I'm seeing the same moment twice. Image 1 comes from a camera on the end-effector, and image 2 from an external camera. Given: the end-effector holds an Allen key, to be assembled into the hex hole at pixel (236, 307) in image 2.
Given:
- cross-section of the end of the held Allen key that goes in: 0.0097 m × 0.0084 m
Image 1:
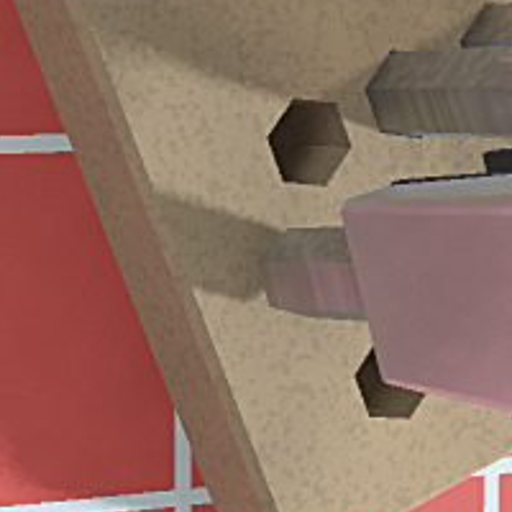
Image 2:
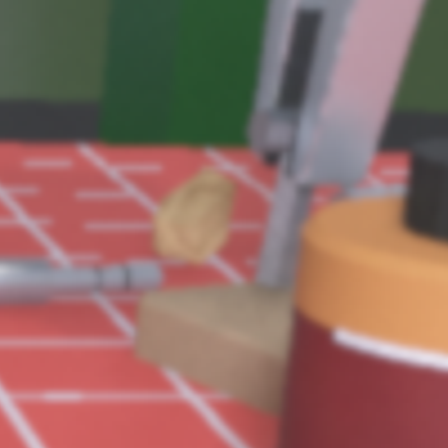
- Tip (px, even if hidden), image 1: [294, 273]
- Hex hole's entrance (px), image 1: [394, 378]
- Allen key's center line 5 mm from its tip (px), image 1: [323, 273]
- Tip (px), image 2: [273, 284]
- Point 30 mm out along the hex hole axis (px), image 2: [251, 171]
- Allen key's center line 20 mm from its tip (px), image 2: [292, 198]
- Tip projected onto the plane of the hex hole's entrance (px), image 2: [272, 292]
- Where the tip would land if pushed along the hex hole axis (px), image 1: [284, 271]
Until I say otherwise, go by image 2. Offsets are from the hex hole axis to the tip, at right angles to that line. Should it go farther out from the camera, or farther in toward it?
Farther in toward the camera, 17 mm.
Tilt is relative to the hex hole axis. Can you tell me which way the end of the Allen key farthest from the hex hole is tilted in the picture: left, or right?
Right
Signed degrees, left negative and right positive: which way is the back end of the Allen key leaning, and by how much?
+5.8°
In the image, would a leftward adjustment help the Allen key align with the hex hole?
Yes
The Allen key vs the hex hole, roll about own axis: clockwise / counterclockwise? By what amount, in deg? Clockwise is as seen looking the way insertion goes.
Clockwise, 9.4 deg
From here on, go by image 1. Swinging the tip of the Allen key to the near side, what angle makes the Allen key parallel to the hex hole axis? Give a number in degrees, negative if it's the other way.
-0.1
